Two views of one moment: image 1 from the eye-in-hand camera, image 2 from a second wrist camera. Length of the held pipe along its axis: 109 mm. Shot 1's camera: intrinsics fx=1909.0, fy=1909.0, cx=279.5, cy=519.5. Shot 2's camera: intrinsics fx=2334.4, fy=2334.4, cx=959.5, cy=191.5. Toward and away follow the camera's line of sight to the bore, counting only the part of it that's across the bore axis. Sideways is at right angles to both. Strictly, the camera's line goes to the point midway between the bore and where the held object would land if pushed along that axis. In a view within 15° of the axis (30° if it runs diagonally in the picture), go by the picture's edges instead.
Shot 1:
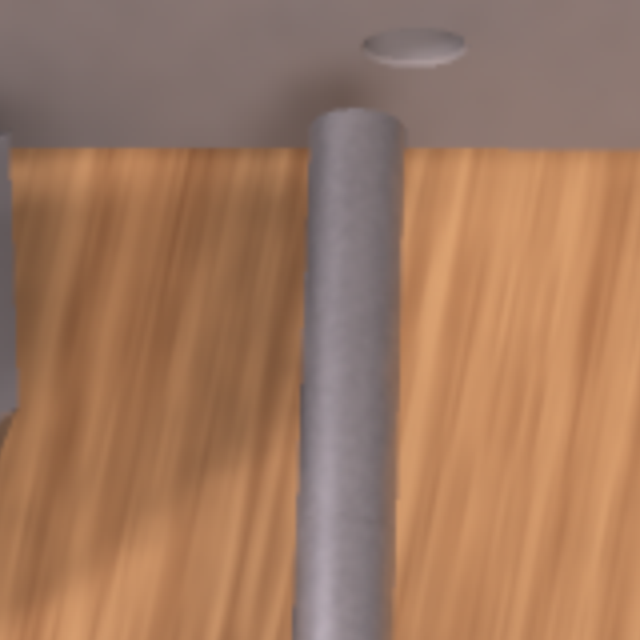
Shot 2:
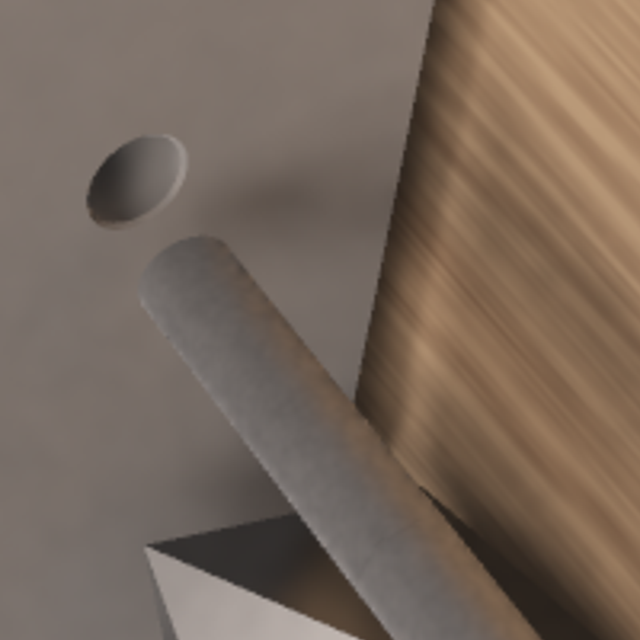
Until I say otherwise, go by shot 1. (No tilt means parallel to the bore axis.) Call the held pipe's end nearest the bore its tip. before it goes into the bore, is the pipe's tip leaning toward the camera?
no
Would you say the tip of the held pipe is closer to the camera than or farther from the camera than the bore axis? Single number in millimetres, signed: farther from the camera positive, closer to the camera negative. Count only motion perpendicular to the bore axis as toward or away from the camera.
0.0
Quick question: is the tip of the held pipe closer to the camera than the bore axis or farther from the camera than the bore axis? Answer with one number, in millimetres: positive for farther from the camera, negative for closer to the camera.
0.0
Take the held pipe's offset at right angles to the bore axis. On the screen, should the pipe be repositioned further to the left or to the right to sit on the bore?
It should be repositioned further to the right.
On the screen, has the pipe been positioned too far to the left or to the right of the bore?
It has been positioned too far to the left.
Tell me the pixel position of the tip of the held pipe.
[357, 130]
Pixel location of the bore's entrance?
[414, 47]
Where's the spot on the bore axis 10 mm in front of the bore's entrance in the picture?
[414, 186]
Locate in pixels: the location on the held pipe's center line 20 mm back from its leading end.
[349, 401]
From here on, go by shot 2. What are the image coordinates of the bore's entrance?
[137, 182]
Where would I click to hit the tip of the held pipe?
[185, 275]
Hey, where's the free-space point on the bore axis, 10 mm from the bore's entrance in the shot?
[226, 263]
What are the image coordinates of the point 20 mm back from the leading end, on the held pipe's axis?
[333, 467]
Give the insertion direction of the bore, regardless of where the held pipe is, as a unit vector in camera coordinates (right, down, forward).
[-0.73, -0.53, 0.42]
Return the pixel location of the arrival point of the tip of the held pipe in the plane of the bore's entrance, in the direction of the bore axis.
[134, 228]
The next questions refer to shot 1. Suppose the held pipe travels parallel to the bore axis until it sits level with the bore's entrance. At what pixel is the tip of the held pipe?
[358, 48]
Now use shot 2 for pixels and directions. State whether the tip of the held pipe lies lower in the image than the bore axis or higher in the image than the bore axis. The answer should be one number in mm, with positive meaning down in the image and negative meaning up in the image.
2.4
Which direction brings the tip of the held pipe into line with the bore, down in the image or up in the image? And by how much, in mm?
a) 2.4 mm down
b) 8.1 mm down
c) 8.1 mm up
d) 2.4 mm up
d
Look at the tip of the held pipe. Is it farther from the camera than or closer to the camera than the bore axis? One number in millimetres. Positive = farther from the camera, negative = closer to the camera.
3.2
